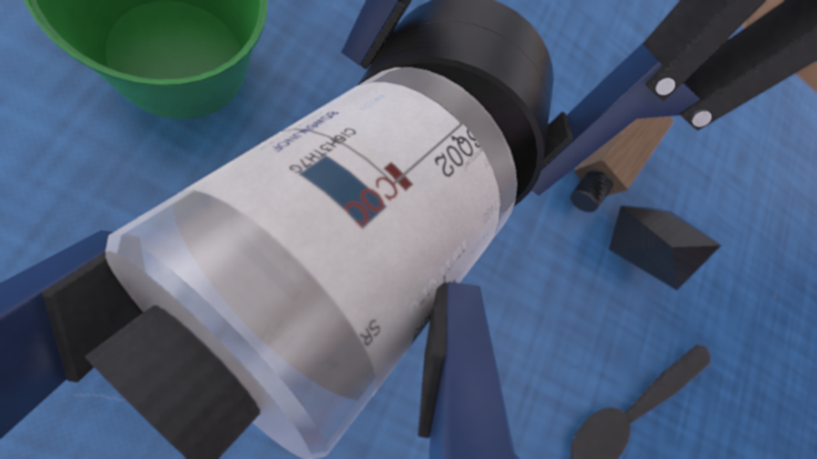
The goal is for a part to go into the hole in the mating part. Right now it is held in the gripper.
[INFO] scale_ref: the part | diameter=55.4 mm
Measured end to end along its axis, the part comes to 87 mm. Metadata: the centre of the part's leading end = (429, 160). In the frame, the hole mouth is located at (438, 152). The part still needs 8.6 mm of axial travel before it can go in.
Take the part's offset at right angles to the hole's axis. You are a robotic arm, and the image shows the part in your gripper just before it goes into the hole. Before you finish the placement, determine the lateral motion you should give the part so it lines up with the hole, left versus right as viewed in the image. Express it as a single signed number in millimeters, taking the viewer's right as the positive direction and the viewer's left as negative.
+1.6 mm
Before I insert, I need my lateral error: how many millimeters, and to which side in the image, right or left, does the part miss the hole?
1.6 mm, left
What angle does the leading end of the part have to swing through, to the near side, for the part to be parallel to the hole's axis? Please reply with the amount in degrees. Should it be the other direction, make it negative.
0
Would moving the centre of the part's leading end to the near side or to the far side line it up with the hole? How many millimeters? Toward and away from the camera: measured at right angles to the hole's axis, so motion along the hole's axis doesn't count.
far side, 3.7 mm
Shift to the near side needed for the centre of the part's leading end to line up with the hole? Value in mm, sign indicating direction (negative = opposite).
-3.7
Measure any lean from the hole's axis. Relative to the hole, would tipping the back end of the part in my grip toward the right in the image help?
Yes
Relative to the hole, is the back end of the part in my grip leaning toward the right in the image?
No
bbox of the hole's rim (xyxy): [348, 63, 537, 217]
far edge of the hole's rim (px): (416, 209)
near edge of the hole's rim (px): (469, 71)
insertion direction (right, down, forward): [0.28, -0.74, 0.62]
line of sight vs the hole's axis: 42 deg
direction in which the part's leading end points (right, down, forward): [0.57, -0.57, 0.59]
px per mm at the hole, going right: 3.3
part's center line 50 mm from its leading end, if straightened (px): (371, 311)
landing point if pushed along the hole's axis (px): (436, 142)
